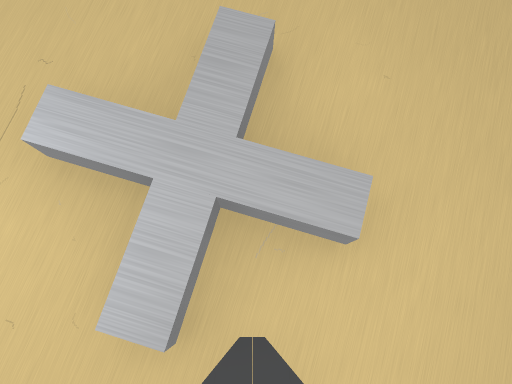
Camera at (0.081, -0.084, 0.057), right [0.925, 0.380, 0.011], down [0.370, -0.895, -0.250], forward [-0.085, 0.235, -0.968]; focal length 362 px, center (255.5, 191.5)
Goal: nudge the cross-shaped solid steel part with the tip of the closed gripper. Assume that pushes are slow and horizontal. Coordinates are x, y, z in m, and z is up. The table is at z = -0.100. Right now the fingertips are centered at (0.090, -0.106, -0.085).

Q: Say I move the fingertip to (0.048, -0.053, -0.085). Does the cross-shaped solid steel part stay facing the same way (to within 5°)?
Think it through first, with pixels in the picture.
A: The push goes from (252, 352) to (205, 179).
In the picture, it goes mostly up.
The center of mass is at (199, 165). Projected to the push's height, it's at (197, 161).
The push's line passes through the center of mass.
Pushing up, through the center of mass, slides it with almost no turn.
Answer: Yes
